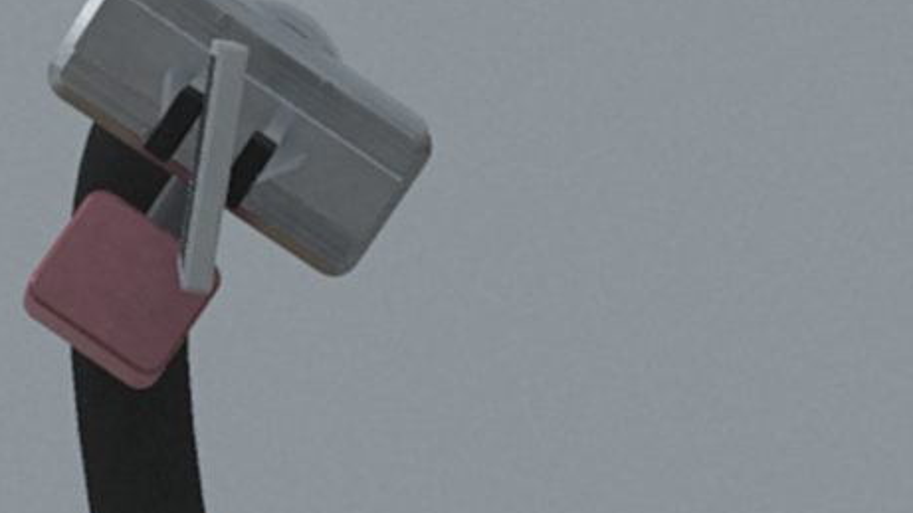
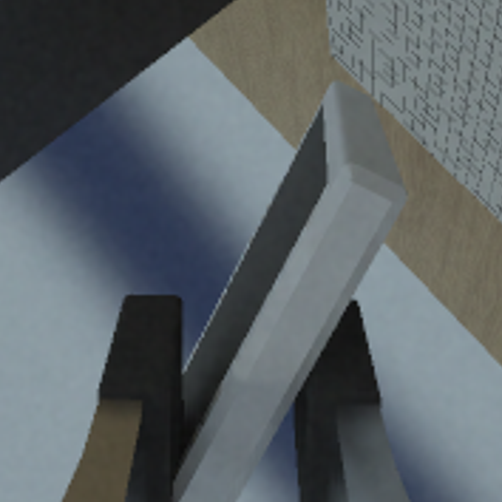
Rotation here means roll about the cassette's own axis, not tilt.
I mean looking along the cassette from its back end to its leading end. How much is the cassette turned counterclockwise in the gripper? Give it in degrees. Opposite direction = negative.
-25
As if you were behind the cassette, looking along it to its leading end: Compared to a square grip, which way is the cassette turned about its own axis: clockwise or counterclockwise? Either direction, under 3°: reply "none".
Clockwise
